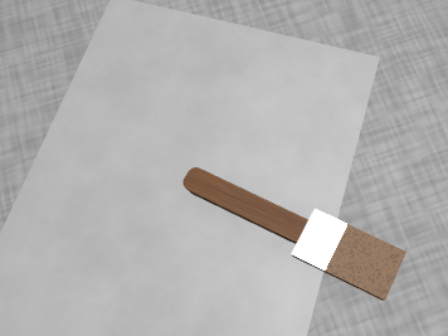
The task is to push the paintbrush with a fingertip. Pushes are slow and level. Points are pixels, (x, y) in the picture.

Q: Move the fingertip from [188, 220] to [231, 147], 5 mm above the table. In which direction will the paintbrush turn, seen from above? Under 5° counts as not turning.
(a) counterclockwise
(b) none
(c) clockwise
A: c
